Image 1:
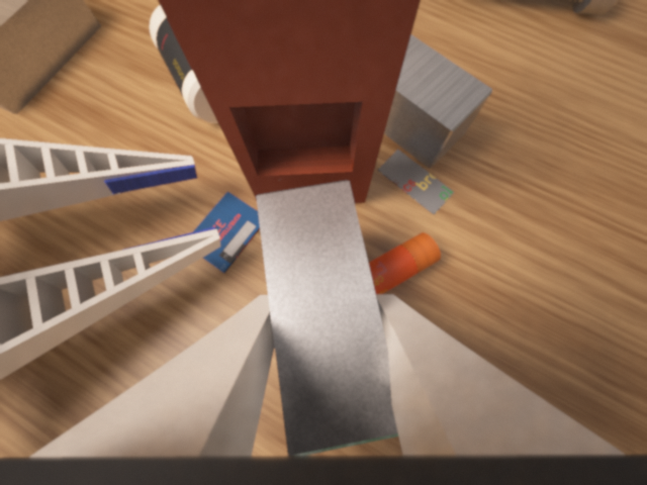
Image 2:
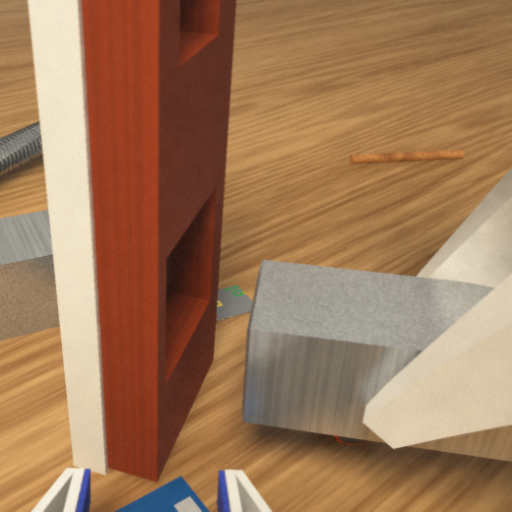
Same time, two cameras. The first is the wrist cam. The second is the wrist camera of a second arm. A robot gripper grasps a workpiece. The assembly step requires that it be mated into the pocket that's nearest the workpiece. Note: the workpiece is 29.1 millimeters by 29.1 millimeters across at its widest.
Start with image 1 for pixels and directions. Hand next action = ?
Tilt the workpiece's back end 7° left, pivoting on its tip. Move the workpiece 13 mm towards the camera. Then slide it straight in.
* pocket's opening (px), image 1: x=301, y=145
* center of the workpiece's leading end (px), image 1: x=305, y=206
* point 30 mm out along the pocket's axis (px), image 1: x=304, y=230
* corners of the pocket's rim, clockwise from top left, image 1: x=229, y=107, x=362, y=101, x=352, y=171, x=257, y=176
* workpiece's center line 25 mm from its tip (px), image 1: x=317, y=274
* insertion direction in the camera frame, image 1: [-0.05, -0.95, 0.29]
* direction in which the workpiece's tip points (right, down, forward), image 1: [-0.18, -0.93, 0.31]
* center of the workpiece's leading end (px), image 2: x=250, y=338
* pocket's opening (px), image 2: x=191, y=282
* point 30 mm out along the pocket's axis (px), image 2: x=311, y=309
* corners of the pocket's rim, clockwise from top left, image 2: x=216, y=186, x=209, y=300, x=165, y=386, x=166, y=258
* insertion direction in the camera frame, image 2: [-0.95, -0.19, 0.24]
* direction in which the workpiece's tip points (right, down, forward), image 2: [-0.98, -0.11, 0.14]
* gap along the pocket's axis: 16 mm
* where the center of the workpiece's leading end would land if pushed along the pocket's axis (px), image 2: x=190, y=324
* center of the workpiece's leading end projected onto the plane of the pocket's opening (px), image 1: x=304, y=166
